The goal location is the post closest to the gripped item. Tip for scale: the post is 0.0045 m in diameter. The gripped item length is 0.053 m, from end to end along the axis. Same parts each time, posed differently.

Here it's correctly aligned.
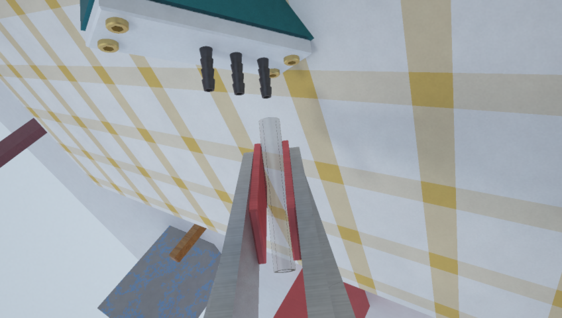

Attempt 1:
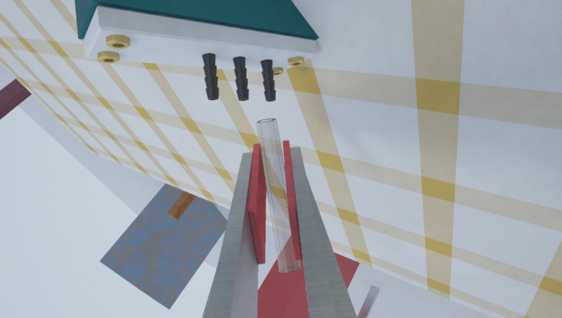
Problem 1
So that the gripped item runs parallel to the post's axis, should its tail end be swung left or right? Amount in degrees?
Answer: left, 3°

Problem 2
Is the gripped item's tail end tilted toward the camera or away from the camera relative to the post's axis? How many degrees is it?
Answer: toward, 2°

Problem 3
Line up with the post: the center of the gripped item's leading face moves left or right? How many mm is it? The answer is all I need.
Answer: right, 2.5 mm
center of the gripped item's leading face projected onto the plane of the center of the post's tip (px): (264, 101)

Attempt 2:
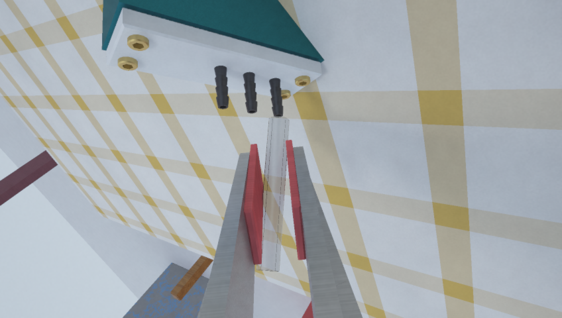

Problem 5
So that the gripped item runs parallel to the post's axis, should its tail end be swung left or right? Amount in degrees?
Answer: right, 10°

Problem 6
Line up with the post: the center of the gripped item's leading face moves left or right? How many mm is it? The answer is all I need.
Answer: left, 0.1 mm
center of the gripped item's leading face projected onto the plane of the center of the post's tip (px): (278, 113)

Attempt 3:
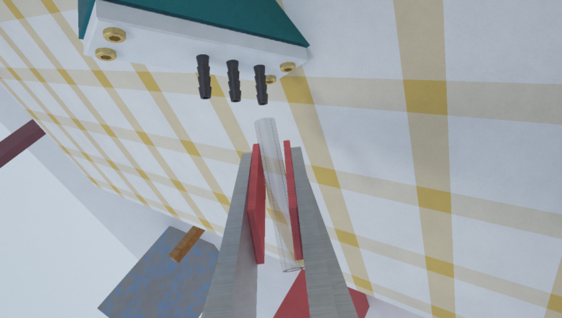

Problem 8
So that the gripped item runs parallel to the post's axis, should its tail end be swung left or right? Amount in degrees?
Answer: left, 5°

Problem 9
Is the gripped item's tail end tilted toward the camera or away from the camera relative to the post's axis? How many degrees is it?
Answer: 0°

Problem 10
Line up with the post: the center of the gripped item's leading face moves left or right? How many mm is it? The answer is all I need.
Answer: right, 0.2 mm
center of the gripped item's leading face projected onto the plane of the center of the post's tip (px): (262, 102)

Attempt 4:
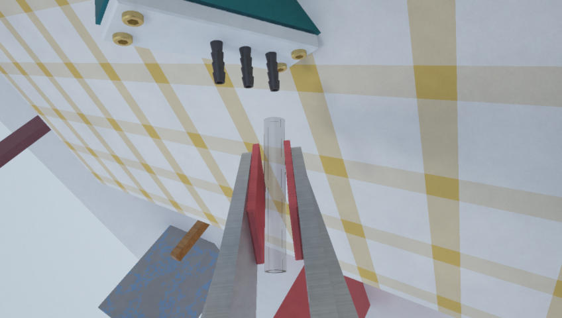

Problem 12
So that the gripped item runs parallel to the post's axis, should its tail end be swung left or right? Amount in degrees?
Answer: right, 5°

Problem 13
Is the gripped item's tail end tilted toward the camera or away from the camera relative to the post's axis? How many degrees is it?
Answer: 0°

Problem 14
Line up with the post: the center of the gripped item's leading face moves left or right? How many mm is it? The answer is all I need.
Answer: right, 1.4 mm
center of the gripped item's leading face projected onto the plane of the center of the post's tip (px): (270, 87)

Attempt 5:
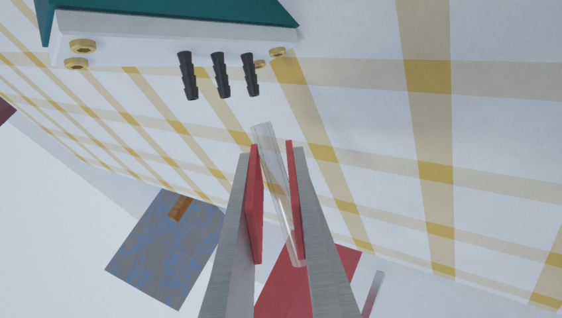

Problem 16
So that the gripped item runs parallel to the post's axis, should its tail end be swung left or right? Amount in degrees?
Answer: left, 6°

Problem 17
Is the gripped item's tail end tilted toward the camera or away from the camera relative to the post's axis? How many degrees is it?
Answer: away, 9°

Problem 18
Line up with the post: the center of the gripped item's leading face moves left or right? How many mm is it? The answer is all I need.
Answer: left, 0.1 mm
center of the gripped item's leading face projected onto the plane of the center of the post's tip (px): (255, 96)

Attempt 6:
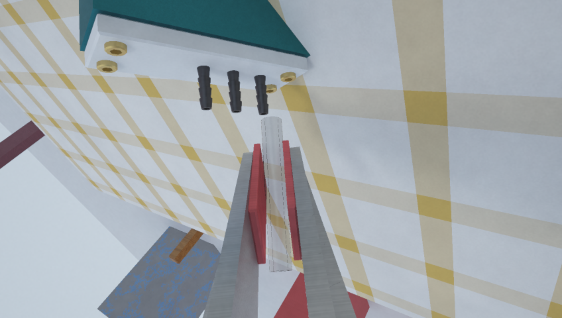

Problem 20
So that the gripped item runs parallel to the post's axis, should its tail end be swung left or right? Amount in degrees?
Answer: right, 2°

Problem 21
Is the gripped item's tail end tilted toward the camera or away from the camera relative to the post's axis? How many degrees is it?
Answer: toward, 5°

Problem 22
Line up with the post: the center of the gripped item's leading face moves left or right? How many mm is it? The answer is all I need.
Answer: left, 2.6 mm
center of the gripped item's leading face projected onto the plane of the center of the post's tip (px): (270, 112)

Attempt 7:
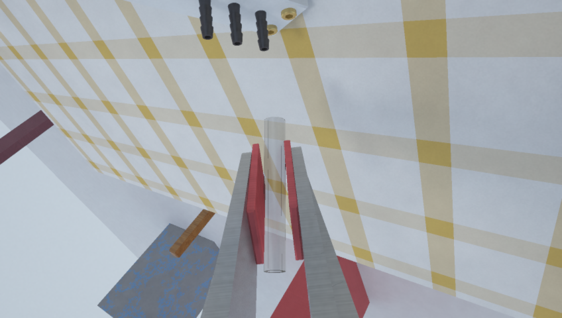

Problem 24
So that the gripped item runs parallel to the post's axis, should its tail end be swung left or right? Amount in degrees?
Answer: right, 6°

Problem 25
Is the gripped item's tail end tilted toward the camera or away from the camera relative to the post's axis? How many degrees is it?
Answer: toward, 1°

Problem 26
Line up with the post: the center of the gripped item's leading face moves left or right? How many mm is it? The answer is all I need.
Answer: left, 1.1 mm
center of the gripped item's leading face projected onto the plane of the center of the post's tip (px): (267, 49)
